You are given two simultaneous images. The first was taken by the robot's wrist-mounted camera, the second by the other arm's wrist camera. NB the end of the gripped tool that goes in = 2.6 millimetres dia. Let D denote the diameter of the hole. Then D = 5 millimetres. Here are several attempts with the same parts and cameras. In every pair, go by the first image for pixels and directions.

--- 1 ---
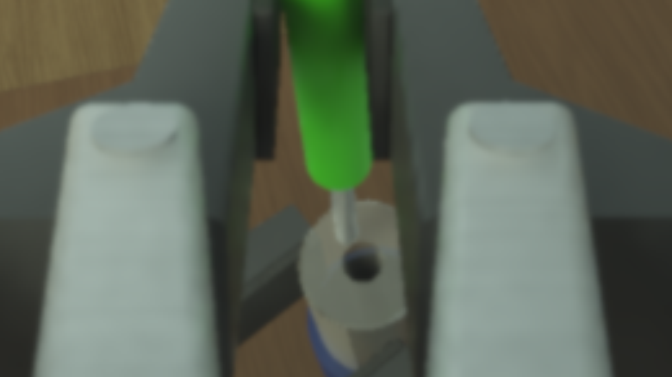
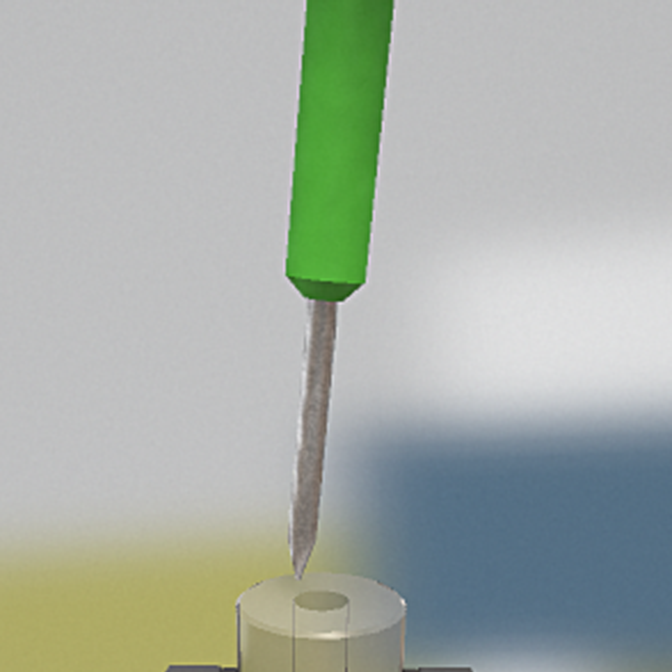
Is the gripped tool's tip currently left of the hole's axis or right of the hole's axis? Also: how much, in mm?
Left, 1 mm
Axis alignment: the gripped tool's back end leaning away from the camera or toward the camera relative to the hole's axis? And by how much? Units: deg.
Toward, 4°
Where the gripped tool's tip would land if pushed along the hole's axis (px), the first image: (349, 250)
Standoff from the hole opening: 2 mm

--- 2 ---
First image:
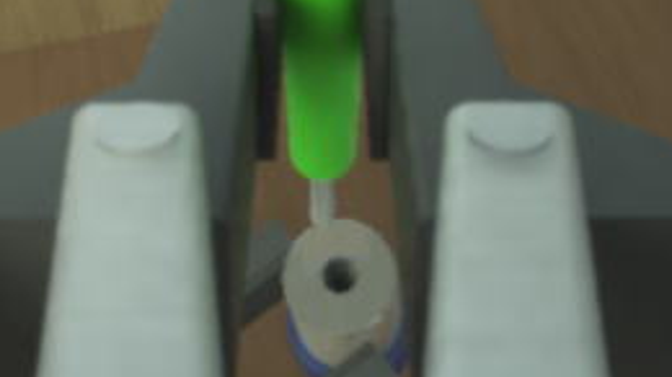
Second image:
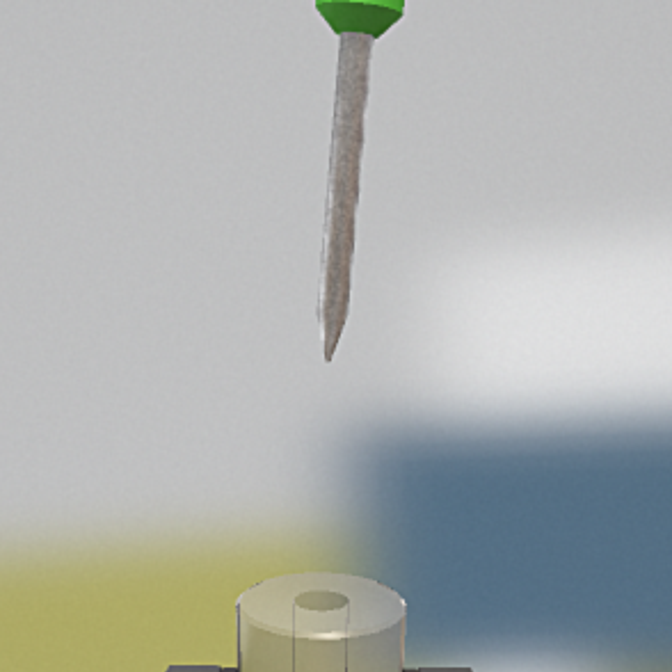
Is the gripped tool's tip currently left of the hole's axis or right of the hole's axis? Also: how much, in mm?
Left, 1 mm
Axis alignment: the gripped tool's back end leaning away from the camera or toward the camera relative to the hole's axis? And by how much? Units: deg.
Toward, 3°
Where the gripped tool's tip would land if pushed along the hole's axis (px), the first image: (335, 281)
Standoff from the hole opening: 22 mm

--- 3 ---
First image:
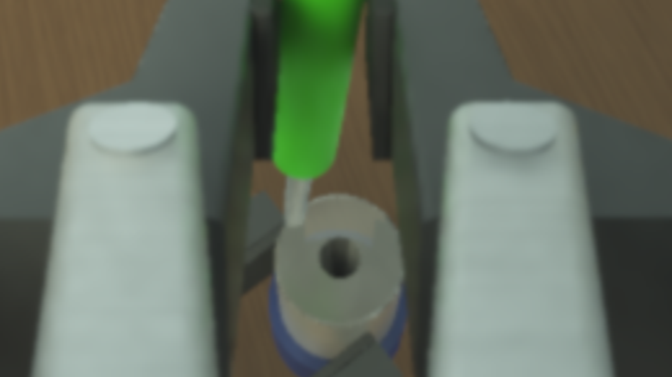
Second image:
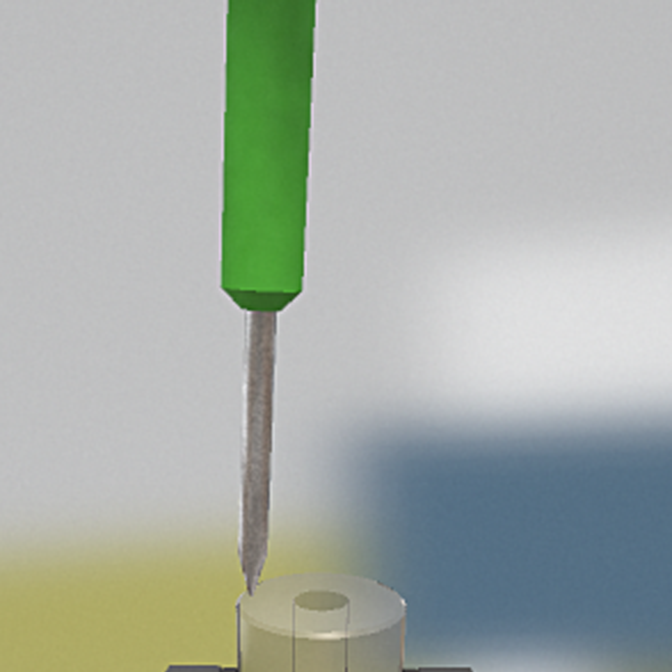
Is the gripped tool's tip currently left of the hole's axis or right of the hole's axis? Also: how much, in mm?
Left, 6 mm
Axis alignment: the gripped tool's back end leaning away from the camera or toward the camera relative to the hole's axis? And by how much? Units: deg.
0°
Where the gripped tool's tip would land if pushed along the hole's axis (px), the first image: (293, 227)
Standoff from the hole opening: 1 mm

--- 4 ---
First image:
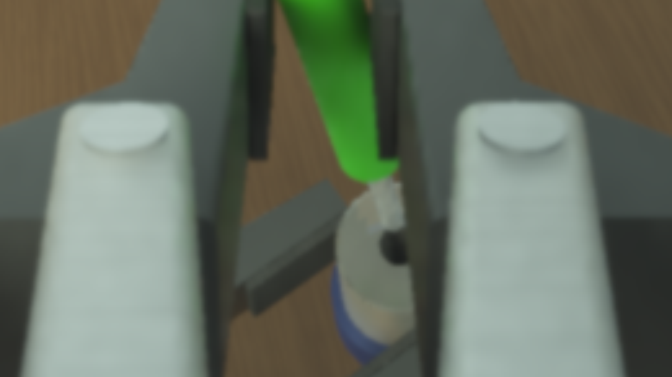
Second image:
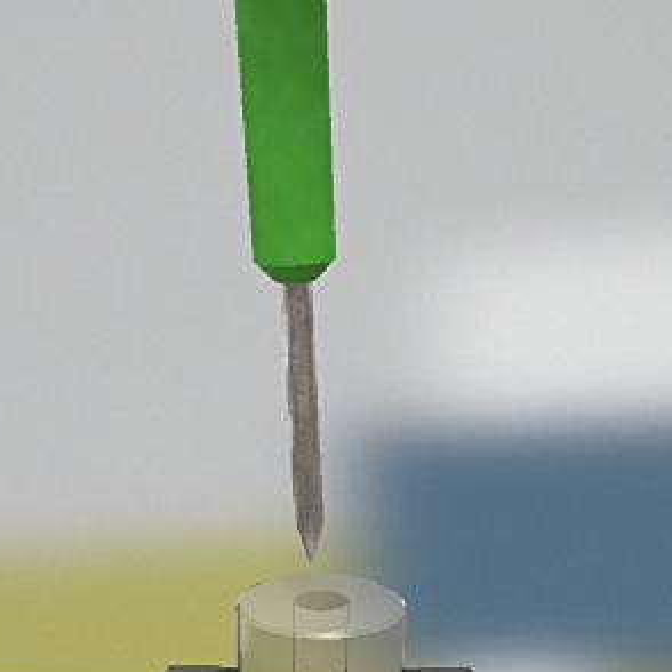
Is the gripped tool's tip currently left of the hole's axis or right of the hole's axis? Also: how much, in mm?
Left, 1 mm
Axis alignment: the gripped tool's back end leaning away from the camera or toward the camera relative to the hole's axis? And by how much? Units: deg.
0°
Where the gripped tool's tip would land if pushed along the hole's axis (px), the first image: (395, 238)
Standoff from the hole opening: 4 mm
